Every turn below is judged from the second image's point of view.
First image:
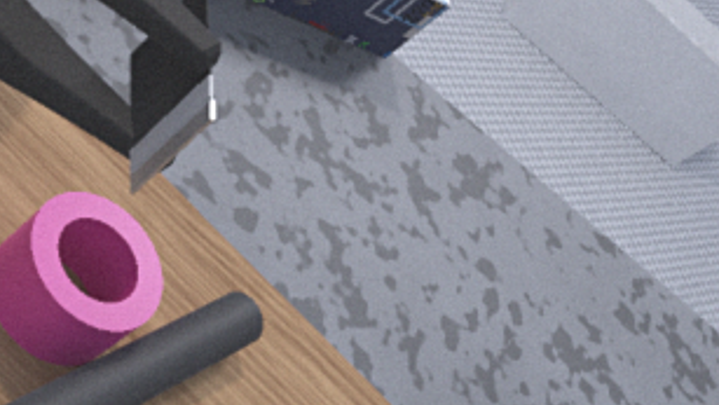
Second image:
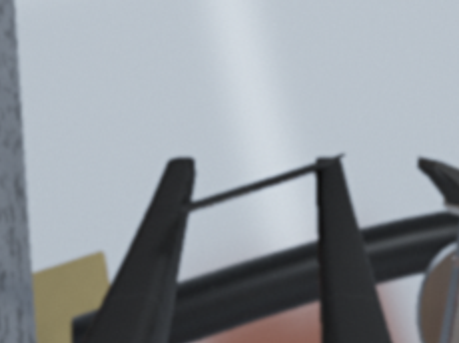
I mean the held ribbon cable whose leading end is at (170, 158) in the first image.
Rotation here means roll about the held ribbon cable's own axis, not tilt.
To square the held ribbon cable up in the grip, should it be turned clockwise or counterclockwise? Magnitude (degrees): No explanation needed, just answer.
17 degrees clockwise

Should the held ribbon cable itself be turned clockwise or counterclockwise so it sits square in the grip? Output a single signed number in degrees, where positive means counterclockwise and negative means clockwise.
-17

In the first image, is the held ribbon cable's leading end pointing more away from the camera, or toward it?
toward

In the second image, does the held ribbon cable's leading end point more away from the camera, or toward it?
away
